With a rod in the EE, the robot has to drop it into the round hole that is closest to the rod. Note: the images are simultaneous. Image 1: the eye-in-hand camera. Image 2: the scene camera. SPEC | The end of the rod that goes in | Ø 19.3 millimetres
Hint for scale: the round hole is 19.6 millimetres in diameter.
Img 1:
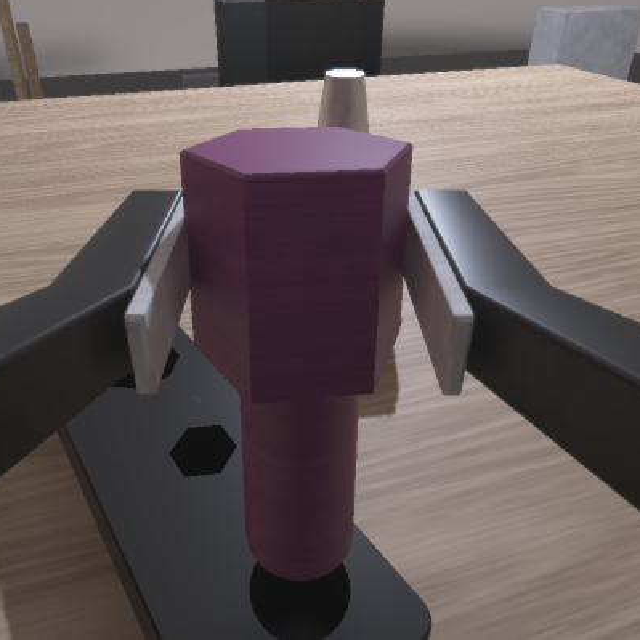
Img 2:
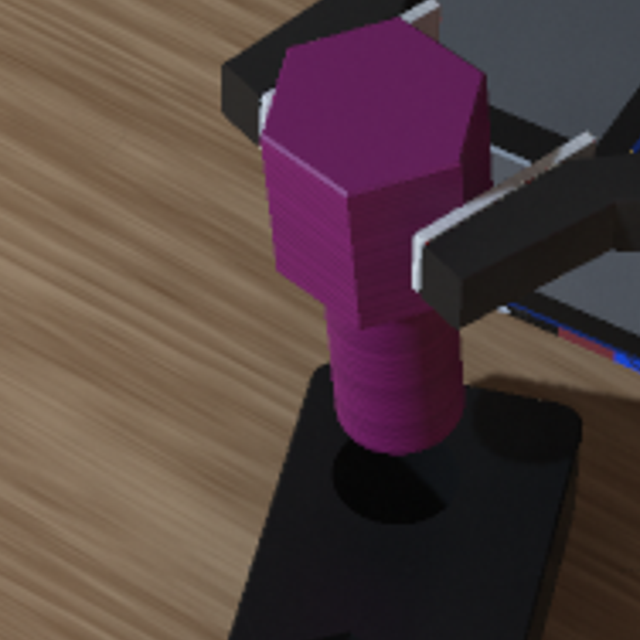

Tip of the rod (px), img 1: [299, 527]
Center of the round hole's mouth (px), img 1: [299, 585]
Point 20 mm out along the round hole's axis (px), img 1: [299, 518]
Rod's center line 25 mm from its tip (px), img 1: [299, 413]
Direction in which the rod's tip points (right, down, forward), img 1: [0.01, 0.95, 0.33]
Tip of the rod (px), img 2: [400, 401]
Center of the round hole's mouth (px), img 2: [396, 474]
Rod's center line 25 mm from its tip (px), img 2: [391, 300]
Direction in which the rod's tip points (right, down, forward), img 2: [0.12, 0.57, 0.81]
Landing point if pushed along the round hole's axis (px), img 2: [396, 474]
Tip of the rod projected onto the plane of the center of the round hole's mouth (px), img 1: [299, 585]

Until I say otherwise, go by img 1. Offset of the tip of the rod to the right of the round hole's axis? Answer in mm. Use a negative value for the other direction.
0

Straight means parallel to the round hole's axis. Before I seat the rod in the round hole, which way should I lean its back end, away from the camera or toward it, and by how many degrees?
Toward the camera, by 6 degrees.

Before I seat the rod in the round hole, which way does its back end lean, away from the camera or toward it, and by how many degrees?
Away from the camera, by 6 degrees.
